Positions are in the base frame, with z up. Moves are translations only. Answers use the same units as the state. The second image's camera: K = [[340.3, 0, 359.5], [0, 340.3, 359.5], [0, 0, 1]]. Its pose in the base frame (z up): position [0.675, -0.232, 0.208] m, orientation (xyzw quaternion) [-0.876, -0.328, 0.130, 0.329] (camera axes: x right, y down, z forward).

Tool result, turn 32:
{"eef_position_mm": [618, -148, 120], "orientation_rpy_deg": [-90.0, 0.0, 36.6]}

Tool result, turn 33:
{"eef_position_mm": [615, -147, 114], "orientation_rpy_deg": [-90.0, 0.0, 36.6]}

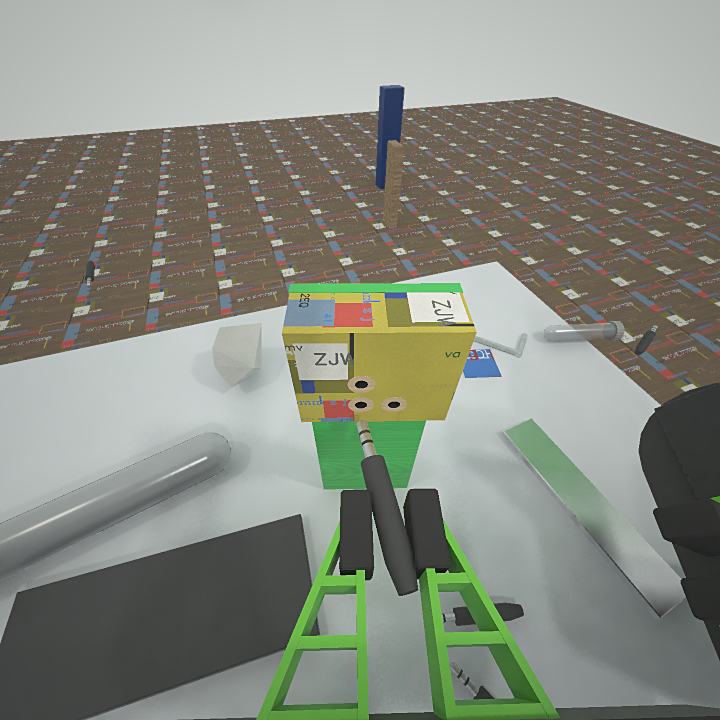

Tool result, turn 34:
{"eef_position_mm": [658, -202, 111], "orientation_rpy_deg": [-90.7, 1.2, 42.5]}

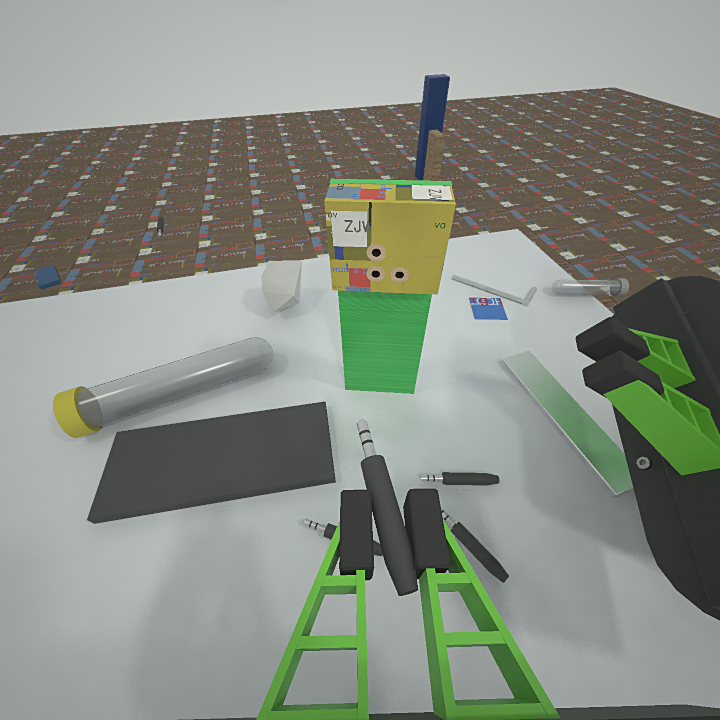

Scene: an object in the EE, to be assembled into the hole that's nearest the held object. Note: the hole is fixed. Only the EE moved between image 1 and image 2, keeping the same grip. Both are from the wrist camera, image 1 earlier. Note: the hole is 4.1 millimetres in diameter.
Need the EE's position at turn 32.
[618, -148, 120]
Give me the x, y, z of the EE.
[658, -202, 111]
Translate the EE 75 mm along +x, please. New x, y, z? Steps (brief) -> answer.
Now at [658, -202, 111]
Move by [75, 0, 0]
x: 658 + 75 = 733
y: -202 + 0 = -202
z: 111 + 0 = 111
So: [733, -202, 111]
